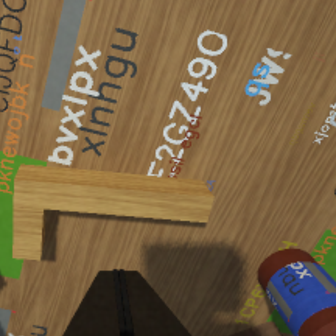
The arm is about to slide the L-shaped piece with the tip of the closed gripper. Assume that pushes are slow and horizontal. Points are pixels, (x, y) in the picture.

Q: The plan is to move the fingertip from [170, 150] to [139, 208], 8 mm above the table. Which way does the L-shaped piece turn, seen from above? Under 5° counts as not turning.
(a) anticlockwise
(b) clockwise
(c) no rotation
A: b
